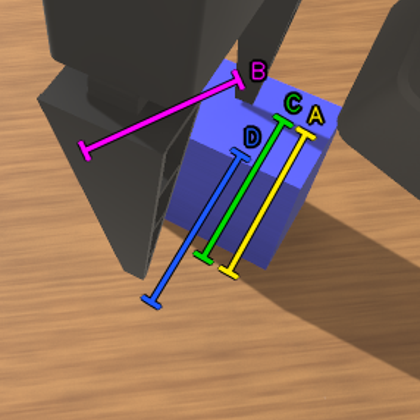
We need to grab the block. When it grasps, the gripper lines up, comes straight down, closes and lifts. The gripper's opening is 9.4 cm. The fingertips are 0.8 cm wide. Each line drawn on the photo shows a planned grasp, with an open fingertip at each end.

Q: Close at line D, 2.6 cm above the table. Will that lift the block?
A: No
